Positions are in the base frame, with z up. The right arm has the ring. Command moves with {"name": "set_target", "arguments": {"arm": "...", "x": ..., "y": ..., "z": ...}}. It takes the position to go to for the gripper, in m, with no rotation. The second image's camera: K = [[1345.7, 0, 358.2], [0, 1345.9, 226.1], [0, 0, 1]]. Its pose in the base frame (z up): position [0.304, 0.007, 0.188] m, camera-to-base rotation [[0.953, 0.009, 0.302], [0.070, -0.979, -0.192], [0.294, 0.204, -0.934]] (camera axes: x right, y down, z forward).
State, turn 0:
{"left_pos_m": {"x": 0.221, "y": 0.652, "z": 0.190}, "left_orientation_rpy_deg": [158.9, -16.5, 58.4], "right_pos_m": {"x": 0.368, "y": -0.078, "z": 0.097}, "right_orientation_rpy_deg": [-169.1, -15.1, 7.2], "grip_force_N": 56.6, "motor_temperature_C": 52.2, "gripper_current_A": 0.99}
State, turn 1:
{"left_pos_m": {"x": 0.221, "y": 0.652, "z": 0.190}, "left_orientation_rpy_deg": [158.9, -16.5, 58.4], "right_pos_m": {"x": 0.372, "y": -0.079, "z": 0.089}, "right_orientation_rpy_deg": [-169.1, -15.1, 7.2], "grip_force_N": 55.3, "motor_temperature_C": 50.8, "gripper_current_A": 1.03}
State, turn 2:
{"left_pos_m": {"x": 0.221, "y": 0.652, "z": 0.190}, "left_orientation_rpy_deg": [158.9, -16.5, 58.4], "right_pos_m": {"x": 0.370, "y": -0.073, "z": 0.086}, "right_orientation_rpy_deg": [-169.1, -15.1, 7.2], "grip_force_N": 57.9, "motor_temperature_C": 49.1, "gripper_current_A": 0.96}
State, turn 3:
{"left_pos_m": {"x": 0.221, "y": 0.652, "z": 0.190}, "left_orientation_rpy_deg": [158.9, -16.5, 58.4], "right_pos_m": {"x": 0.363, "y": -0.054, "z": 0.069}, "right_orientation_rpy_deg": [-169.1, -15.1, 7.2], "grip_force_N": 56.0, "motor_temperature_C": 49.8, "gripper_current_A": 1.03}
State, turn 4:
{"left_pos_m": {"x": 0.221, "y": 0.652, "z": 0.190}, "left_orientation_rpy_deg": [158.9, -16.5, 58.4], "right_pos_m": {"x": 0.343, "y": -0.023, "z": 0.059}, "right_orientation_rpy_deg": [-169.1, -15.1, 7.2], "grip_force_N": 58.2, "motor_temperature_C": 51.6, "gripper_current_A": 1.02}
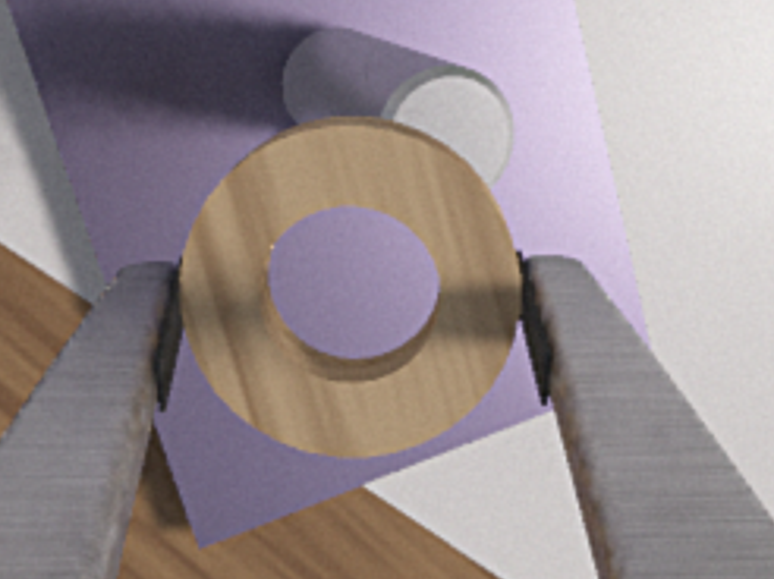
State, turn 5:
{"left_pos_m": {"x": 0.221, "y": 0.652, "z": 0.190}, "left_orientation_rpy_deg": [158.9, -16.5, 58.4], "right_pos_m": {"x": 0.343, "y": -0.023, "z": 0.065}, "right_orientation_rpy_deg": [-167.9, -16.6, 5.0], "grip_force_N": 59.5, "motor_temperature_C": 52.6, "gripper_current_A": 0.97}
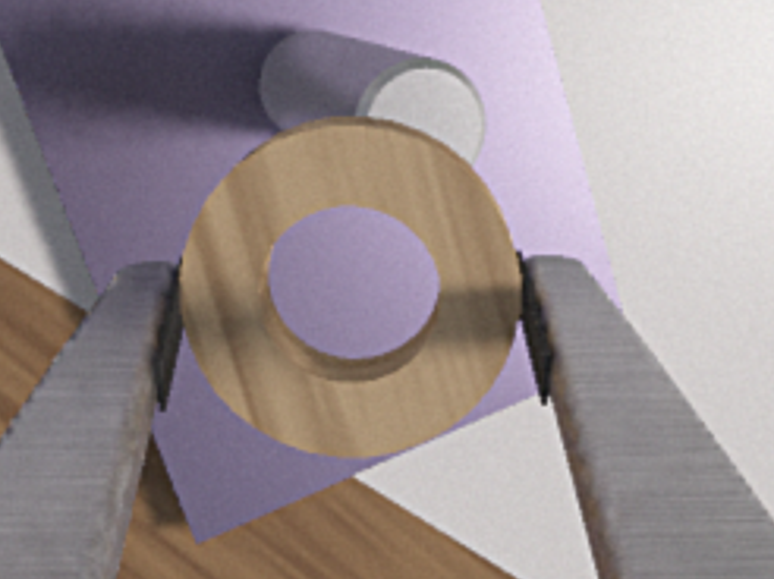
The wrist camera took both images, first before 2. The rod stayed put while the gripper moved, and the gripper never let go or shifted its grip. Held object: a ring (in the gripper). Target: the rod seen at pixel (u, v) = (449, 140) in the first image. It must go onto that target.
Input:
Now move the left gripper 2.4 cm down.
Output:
{"name": "set_target", "arguments": {"arm": "left", "x": 0.221, "y": 0.652, "z": 0.166}}
